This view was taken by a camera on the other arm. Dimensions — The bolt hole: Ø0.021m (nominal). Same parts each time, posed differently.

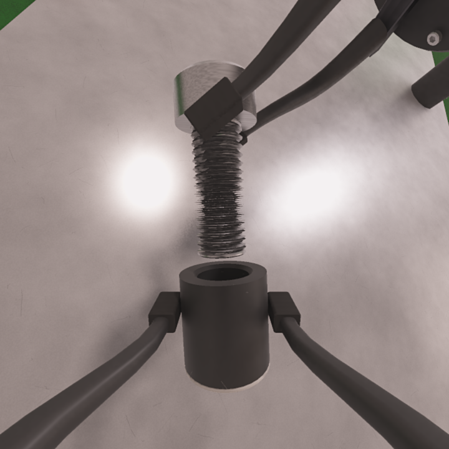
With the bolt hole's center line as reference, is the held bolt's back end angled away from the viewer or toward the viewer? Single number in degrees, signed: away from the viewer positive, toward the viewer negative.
0.0

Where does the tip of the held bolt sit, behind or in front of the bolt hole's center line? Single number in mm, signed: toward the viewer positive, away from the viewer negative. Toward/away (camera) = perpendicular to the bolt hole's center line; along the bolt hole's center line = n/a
0

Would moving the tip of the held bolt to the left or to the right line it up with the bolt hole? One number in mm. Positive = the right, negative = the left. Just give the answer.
0

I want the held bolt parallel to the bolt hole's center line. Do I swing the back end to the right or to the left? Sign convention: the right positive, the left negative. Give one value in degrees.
0.0
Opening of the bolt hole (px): (222,271)
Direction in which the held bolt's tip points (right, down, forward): [0.05, 1.00, 0.08]

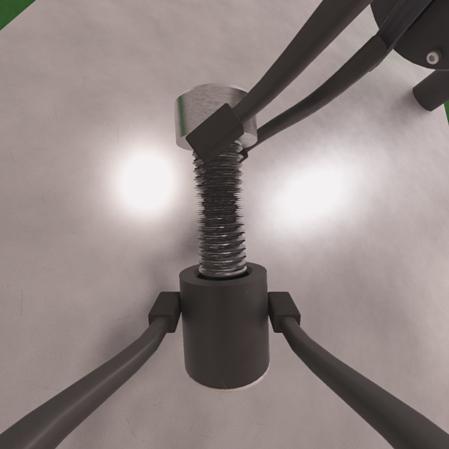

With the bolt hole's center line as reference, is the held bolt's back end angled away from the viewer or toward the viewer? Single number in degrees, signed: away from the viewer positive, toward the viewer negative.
0.0

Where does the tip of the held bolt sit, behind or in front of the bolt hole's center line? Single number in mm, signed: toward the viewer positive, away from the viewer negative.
0

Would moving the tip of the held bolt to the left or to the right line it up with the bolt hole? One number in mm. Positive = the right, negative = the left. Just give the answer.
0

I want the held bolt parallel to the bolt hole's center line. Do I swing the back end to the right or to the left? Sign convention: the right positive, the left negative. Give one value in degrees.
0.0
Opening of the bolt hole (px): (222,271)
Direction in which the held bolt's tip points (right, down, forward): [0.05, 1.00, 0.08]

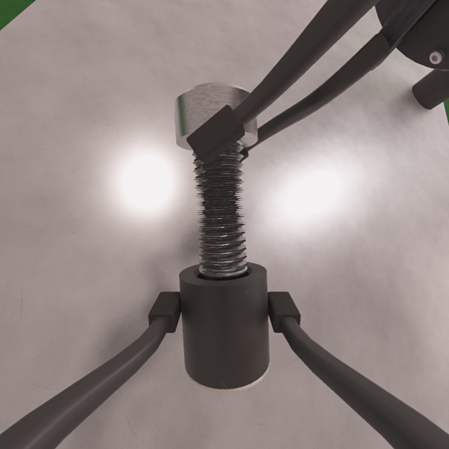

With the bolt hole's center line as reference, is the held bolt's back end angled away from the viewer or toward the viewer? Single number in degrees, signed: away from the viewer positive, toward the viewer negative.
0.0

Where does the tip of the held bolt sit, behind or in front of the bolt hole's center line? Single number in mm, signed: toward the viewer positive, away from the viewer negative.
0

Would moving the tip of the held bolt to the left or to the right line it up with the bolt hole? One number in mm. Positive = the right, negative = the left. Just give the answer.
0

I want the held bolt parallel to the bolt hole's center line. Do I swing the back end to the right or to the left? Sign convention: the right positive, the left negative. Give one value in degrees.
+0.1
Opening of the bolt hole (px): (222,271)
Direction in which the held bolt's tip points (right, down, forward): [0.05, 1.00, 0.08]

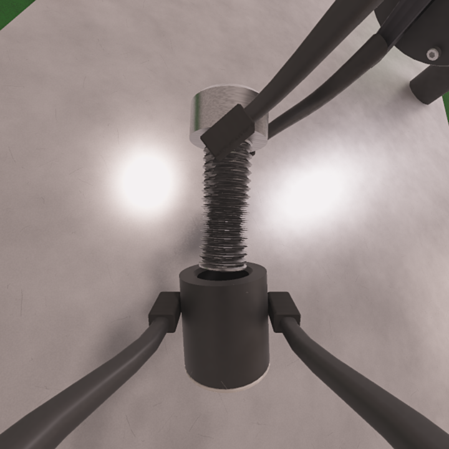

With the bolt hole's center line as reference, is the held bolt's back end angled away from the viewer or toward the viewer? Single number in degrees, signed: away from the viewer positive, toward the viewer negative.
+4.0

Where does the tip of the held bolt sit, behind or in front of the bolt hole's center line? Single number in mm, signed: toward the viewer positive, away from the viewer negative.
0

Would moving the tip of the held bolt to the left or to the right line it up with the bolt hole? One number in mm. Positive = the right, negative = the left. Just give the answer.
0

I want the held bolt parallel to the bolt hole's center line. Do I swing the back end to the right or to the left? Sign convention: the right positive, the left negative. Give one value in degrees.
-5.2
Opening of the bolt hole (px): (222,271)
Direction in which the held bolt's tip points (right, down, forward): [-0.04, 1.00, 0.01]

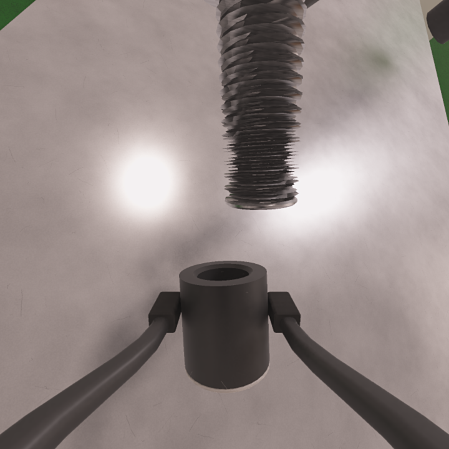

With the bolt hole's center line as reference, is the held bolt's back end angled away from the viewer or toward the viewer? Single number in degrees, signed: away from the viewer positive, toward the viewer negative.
-11.0

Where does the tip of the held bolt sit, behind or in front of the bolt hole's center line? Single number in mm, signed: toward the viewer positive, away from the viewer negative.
+28

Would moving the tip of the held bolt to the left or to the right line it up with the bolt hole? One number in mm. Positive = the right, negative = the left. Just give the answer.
-13
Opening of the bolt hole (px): (222,271)
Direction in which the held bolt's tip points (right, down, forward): [0.05, 0.96, 0.27]

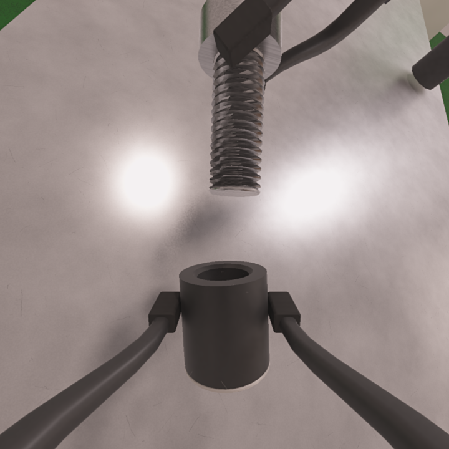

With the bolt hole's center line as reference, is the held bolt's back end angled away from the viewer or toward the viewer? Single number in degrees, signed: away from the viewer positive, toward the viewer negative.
+4.9

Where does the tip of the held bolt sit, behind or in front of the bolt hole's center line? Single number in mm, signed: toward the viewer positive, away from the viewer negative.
+3

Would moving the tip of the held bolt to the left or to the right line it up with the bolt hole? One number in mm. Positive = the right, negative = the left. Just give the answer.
-6

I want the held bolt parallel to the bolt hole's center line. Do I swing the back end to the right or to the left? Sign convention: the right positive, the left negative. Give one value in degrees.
-4.6
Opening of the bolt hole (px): (222,271)
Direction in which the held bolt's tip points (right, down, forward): [-0.04, 1.00, 0.00]

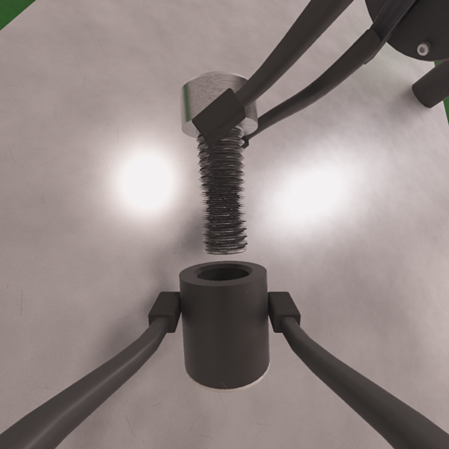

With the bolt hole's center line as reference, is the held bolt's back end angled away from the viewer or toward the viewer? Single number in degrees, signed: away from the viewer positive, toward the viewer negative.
0.0

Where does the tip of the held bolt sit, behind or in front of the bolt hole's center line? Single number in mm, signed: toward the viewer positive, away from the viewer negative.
-6

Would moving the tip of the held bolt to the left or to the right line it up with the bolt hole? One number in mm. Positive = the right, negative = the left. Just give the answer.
-1

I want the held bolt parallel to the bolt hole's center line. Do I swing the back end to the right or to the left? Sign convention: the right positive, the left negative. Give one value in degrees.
0.0
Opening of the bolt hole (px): (222,271)
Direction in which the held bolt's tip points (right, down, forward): [0.05, 1.00, 0.08]
